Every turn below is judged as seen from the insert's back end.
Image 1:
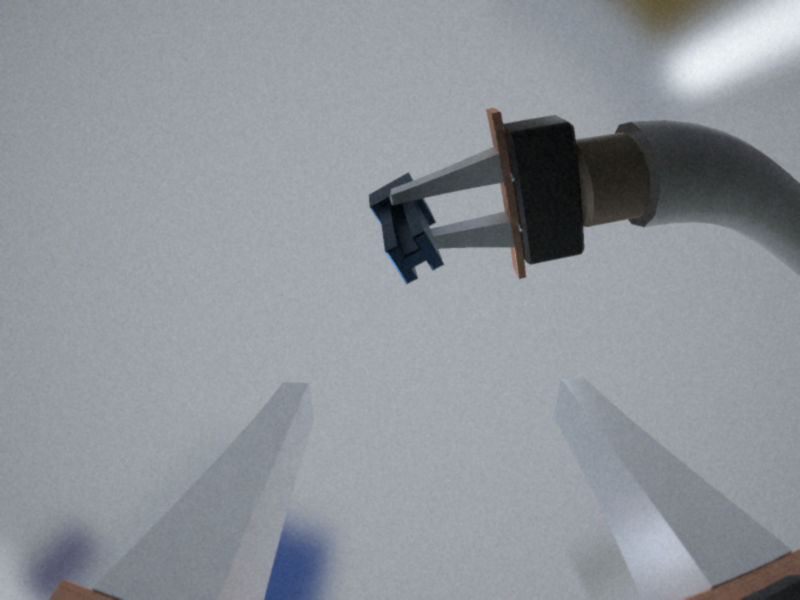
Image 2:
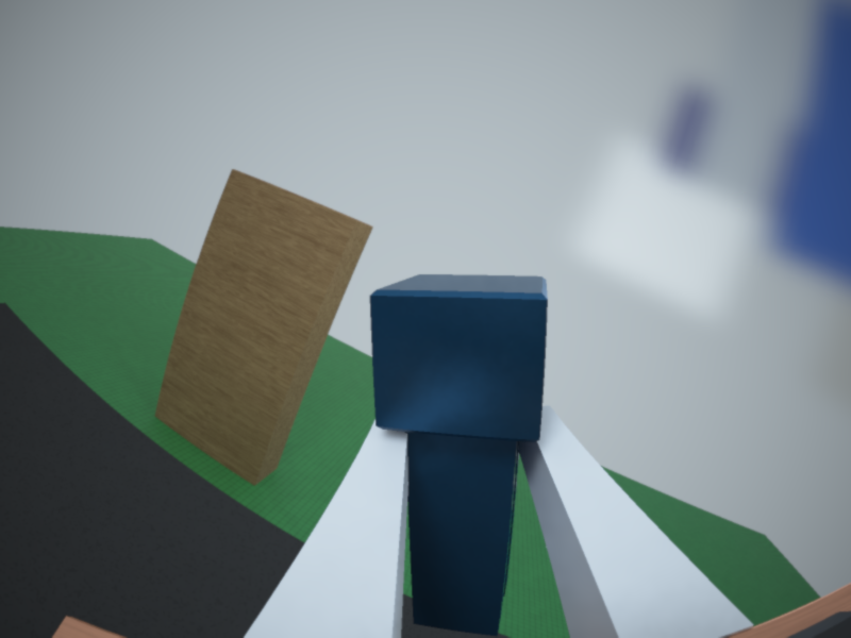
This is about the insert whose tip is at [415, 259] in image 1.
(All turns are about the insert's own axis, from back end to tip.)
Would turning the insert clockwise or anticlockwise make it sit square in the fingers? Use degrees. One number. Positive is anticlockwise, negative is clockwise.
15

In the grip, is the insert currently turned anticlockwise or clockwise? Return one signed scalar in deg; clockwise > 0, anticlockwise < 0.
15
